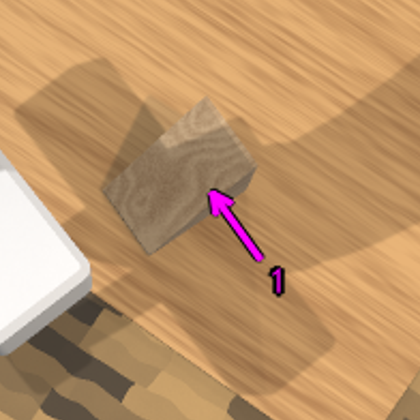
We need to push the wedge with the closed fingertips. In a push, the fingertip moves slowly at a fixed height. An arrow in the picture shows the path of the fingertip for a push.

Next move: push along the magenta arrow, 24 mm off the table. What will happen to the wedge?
It slides along with almost no turn.

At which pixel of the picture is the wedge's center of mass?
(190, 172)

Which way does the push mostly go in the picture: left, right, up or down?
up
